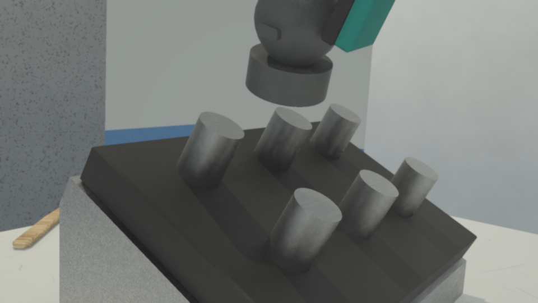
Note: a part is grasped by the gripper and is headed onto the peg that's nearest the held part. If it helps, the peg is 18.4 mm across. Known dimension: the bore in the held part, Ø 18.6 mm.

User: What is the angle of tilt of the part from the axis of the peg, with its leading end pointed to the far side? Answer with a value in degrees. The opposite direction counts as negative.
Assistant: +6

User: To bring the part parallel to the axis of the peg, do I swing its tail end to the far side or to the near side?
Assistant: far side

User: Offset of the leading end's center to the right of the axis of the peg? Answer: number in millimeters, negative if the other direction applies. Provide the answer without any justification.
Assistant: +14.8

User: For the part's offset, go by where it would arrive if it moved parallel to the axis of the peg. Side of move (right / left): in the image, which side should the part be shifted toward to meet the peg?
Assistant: Left

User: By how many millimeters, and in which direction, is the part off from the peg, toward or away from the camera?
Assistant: 2.3 mm toward the camera

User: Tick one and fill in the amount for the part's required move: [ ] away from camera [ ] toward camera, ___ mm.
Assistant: Away from camera, 2.3 mm

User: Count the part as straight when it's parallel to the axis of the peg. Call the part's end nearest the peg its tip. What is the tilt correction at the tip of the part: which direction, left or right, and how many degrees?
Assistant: Left, 16°
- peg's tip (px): (222, 125)
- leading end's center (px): (285, 89)
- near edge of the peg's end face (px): (217, 133)
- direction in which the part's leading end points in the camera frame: [-0.15, 0.86, 0.49]
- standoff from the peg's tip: 24.5 mm
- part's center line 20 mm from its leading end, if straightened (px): (311, 39)
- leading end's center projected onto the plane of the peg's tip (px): (256, 145)
